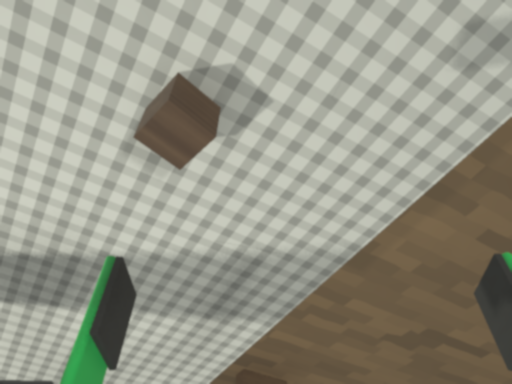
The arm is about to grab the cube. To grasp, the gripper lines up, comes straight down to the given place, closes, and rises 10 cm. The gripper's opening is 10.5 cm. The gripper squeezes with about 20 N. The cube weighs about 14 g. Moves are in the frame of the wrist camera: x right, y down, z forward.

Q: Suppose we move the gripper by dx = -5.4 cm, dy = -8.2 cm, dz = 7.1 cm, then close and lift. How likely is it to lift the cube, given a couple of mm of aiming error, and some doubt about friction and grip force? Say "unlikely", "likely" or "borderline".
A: unlikely

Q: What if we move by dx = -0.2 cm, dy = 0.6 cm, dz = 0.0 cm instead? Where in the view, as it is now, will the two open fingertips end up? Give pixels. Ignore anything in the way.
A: (123, 296) and (475, 295)

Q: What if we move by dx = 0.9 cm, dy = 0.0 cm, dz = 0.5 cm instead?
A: (162, 272) and (501, 270)

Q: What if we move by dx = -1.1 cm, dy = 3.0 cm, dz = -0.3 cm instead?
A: (89, 378) and (448, 379)

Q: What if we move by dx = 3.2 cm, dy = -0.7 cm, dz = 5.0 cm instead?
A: (241, 236) and (493, 233)

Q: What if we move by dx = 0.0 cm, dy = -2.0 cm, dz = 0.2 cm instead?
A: (132, 208) and (478, 204)

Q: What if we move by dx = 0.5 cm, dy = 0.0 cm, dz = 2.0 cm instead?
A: (161, 264) and (463, 262)
